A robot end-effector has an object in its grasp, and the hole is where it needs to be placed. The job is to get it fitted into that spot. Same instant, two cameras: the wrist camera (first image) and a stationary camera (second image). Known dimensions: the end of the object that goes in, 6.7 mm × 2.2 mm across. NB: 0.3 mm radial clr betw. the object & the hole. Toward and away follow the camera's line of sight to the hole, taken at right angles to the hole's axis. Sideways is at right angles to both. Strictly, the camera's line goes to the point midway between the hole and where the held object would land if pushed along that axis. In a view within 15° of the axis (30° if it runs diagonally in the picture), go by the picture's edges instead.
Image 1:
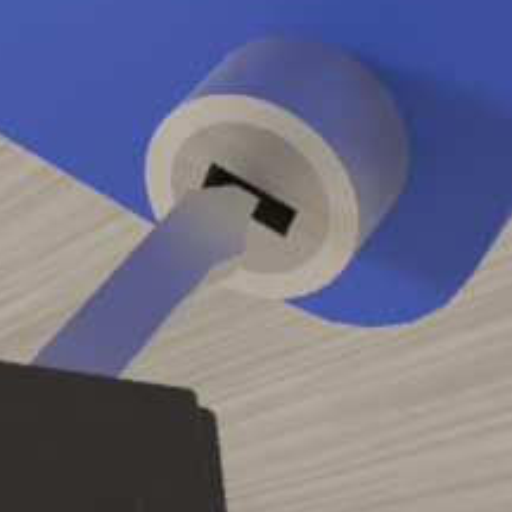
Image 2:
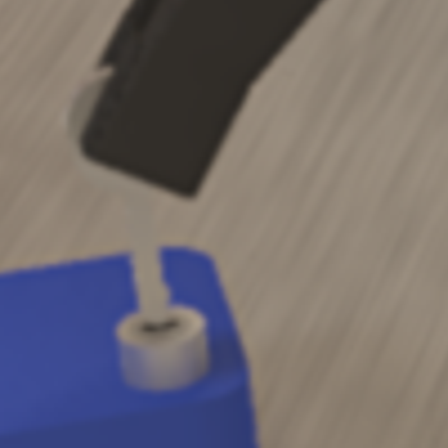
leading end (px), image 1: [242, 203]
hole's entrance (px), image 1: [248, 199]
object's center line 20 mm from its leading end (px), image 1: [111, 352]
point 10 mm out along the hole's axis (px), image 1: [187, 269]
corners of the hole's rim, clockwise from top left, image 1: [211, 161], [298, 210], [285, 237], [200, 188]
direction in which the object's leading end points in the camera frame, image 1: [0.52, -0.54, 0.66]
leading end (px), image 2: [158, 321]
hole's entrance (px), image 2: [160, 326]
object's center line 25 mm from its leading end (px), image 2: [143, 206]
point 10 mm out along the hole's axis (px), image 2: [154, 281]
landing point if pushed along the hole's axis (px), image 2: [159, 326]
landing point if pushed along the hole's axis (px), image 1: [248, 196]
